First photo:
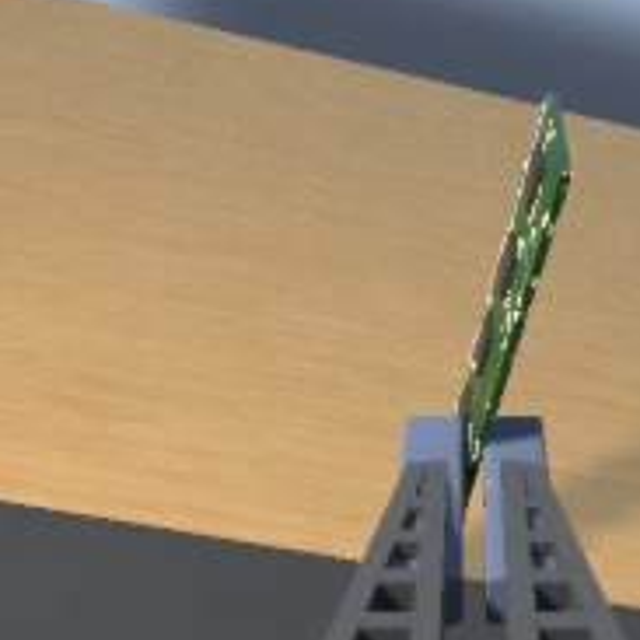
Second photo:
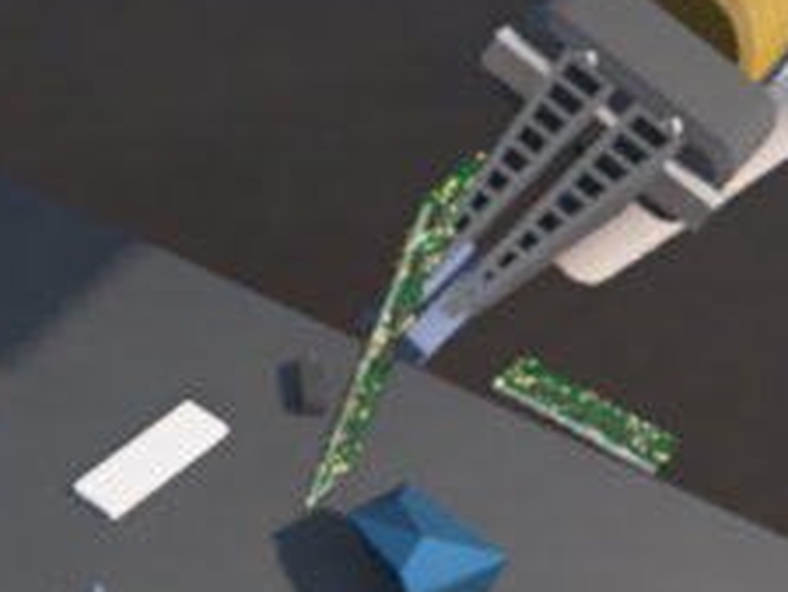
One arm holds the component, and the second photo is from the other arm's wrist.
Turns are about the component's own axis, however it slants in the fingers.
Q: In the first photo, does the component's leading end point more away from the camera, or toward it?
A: away
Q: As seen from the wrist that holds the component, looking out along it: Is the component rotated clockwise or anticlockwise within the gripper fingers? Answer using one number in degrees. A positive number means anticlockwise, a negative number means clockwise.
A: -14
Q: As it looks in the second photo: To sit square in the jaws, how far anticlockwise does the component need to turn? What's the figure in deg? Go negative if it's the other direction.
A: -14
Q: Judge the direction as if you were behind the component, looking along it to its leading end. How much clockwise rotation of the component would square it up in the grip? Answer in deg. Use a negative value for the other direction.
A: -14
